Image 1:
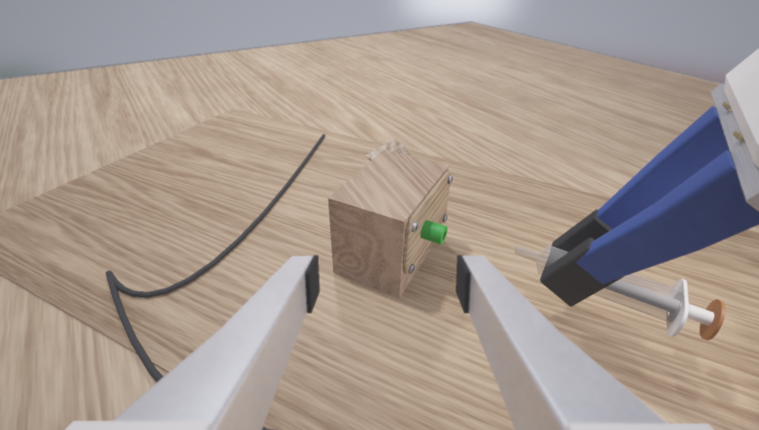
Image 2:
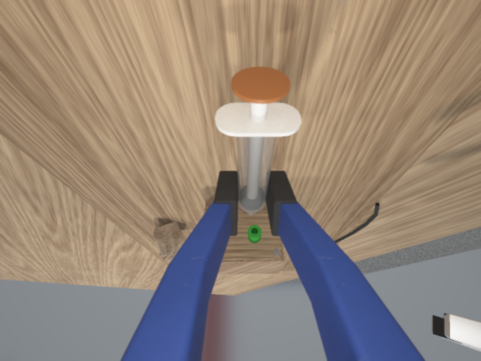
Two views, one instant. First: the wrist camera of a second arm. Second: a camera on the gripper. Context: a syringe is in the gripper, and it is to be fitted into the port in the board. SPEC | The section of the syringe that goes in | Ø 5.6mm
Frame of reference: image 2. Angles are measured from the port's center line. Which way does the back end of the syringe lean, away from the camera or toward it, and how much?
Away from the camera, 2 degrees.
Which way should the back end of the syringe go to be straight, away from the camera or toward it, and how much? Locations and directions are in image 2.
Toward the camera, 2 degrees.
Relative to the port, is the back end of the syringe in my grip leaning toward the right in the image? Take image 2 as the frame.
Yes
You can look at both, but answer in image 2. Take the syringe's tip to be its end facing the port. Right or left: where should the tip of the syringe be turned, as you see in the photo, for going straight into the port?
right
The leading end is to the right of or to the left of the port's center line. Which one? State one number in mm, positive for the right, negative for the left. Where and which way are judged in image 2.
-3.3
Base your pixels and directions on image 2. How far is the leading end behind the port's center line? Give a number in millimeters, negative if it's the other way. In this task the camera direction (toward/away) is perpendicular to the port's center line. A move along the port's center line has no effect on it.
-2.9
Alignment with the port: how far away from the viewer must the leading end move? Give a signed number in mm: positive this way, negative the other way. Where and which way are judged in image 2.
2.9
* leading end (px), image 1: (515, 249)
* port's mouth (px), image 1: (444, 235)
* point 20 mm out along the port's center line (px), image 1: (476, 245)
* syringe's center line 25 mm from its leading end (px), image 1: (560, 265)
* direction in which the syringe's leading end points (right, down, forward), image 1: [-0.87, -0.32, 0.37]
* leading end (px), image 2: (250, 212)
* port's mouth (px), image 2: (254, 231)
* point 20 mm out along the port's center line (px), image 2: (255, 221)
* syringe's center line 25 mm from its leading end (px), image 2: (252, 193)
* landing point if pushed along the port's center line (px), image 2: (250, 234)
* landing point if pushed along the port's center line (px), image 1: (446, 228)
